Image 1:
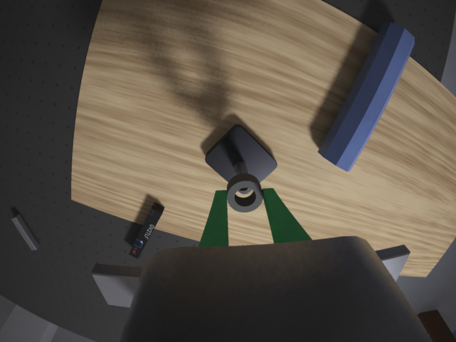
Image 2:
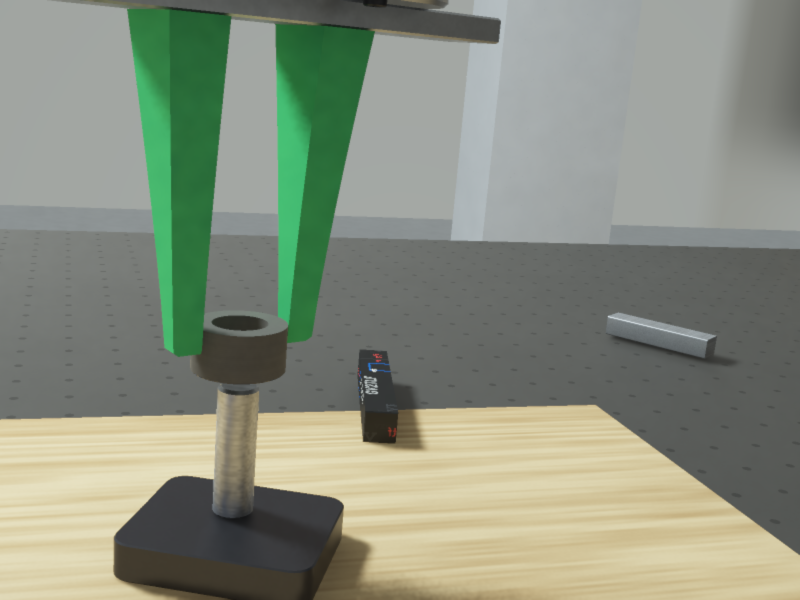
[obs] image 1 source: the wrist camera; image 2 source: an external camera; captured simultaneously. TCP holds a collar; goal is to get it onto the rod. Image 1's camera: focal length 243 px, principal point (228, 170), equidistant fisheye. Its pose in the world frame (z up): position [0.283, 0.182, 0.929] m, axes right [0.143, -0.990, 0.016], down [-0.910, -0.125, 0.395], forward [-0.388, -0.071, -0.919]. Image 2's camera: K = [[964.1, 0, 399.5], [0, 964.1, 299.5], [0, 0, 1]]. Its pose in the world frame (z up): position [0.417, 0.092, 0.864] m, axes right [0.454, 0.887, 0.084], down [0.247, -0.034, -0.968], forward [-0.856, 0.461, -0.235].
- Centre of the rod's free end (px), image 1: (243, 185)
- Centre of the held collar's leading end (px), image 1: (243, 188)
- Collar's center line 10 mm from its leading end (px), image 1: (245, 196)
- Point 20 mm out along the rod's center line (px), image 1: (245, 201)
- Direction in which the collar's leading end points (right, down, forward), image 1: [-0.02, -0.39, 0.92]
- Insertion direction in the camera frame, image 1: [-0.02, -0.39, 0.92]
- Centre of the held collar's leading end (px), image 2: (238, 369)
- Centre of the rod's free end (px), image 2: (238, 385)
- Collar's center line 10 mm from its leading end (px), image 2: (240, 327)
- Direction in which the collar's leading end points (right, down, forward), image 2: [-0.08, 0.97, 0.24]
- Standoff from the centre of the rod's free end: 3.7 mm
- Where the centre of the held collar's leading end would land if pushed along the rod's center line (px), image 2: (237, 384)
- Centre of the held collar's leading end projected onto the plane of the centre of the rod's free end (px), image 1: (243, 186)
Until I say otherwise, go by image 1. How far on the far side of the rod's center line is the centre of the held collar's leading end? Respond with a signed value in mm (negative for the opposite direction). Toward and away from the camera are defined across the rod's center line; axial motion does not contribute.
0.5
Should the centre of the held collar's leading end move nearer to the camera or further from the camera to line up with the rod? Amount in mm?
Nearer, 0.5 mm
